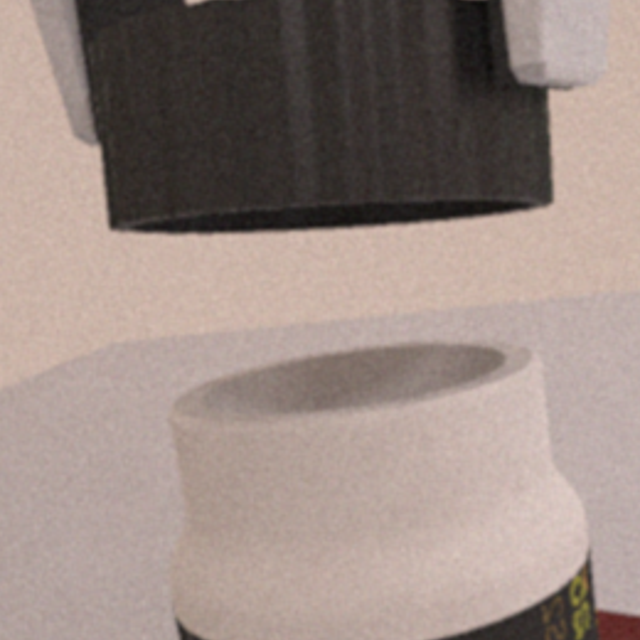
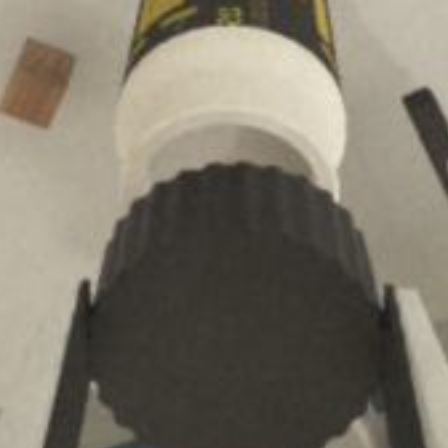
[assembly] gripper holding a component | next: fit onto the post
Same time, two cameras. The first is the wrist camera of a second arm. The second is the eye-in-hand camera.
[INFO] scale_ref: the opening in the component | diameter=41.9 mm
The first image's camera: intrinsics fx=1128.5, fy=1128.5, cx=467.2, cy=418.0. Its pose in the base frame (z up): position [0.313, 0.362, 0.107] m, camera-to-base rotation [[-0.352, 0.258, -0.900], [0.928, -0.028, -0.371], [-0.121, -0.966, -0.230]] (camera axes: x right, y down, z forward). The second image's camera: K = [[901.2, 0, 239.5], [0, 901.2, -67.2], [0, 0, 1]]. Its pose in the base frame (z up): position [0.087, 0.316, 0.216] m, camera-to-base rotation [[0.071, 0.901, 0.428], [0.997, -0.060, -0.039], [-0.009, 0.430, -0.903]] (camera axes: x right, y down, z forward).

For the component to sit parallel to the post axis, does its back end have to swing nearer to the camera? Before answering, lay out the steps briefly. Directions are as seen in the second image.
If it were straight, the component would be seen about 46° from end-on
It's seen about 39° from end-on
Its back end leans 46 - 39 = 7° nearer to the camera, so its leading end points further from the camera
Answer: No
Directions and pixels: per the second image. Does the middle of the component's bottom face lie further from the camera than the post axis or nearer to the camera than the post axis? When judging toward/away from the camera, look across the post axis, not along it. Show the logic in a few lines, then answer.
The second image: leading end at (236, 277), post at (228, 197)
The first image: leading end at (335, 218), post at (355, 375)
Let g be the gap along the axis, d the offset away from the second image's camera, and s the offset to the right in the second image
s ≈ 1.8 mm
In the second image it looks 13.2 mm out along the axis: 0.67 g + 0.75 d - 0.01 s = 13.2
In the first image it looks 16.6 mm out along the axis: 0.98 g - 0.15 d - 0.1 s = 16.6
Solving: g = 17.4 mm, d = 2.0 mm
Answer: Further
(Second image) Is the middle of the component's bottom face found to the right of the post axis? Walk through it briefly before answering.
Leading end at (236, 277), post at (228, 197)
Gap along the axis ≈ 17.4 mm
Pushed straight on, it lands at (238, 206)
Its miss has a component of 9.7 px to the right
Scale that way ≈ 5.33 px/mm
Offset = 9.7 / 5.33 = 1.8 mm
Answer: Yes
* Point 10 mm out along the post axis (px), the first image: (342, 286)
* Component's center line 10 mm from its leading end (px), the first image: (328, 121)
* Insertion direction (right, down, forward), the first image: [0.12, 0.97, 0.23]
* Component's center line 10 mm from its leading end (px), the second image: (236, 320)
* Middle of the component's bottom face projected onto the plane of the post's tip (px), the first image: (359, 379)
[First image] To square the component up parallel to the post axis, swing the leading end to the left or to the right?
Right
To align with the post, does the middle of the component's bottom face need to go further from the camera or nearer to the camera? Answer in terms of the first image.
Further
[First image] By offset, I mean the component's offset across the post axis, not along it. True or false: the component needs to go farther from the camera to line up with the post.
True
